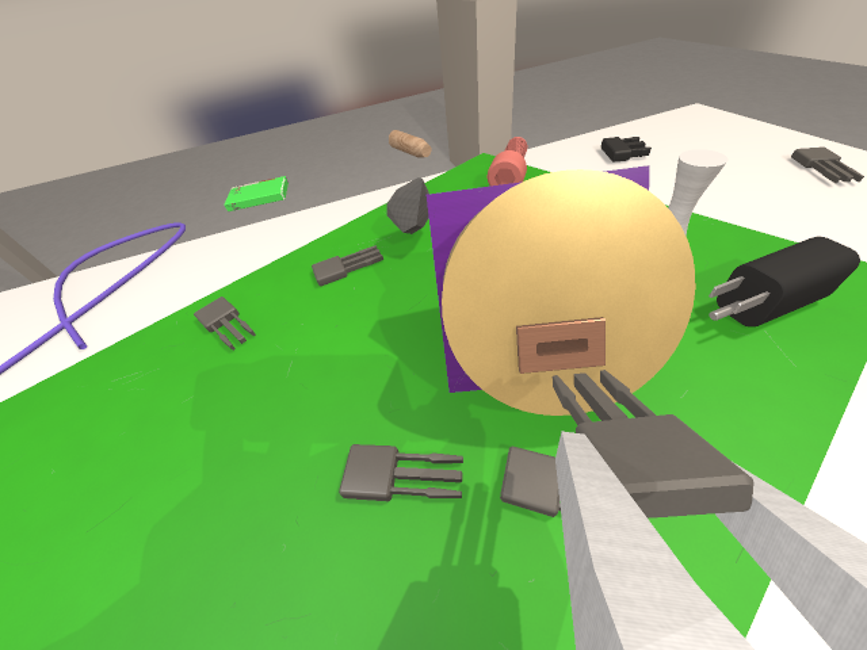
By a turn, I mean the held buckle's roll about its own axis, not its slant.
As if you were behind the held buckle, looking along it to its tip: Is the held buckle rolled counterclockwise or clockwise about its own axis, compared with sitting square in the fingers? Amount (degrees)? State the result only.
counterclockwise, 15°
